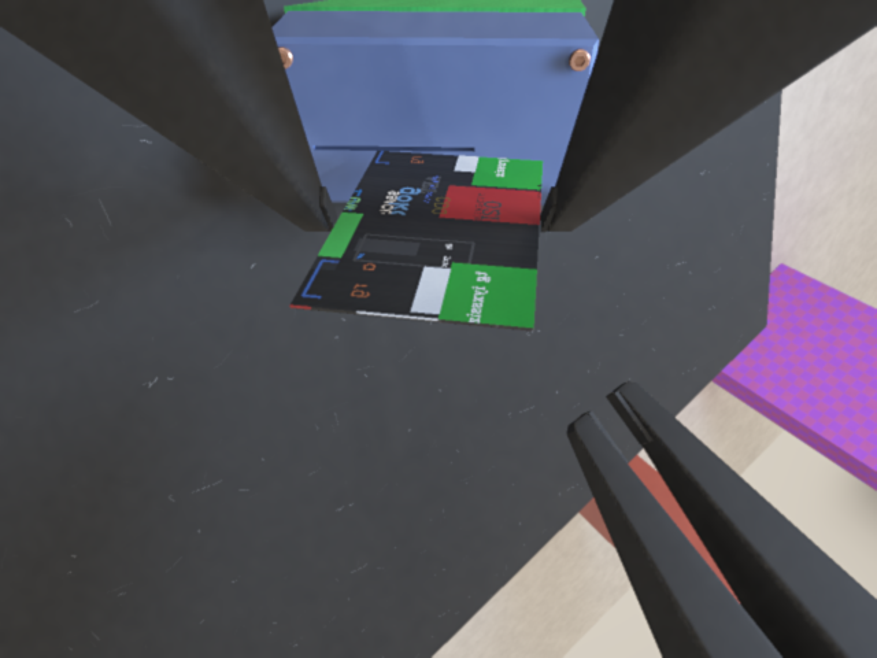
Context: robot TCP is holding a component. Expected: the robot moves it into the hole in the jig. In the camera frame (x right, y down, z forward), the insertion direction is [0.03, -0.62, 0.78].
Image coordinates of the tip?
(458, 156)
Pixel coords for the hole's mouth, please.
(393, 148)
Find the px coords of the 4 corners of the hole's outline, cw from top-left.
(315, 145), (472, 147), (472, 151), (316, 150)
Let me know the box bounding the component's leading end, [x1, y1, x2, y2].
[381, 150, 538, 162]
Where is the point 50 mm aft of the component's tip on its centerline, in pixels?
(434, 234)
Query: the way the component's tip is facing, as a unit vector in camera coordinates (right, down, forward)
[0.15, -0.62, 0.77]
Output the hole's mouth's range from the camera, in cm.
21.9 cm
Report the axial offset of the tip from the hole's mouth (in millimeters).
9 mm
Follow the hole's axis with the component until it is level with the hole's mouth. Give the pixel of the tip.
(458, 145)
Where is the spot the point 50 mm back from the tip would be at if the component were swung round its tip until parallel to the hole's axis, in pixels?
(458, 234)
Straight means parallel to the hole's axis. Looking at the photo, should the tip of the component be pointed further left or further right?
It should be pointed further left.
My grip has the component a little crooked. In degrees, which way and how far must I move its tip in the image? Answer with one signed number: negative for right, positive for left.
7°
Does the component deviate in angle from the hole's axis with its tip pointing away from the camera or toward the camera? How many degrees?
Toward, 1 degree
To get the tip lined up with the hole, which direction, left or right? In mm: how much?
Left, 22 mm
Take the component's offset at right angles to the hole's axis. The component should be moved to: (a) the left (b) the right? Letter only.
a
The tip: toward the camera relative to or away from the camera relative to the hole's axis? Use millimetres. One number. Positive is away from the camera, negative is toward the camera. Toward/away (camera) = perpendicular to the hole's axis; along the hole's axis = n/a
-4
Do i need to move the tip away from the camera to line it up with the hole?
Yes
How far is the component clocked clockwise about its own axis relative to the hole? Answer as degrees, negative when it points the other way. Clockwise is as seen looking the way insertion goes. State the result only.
0
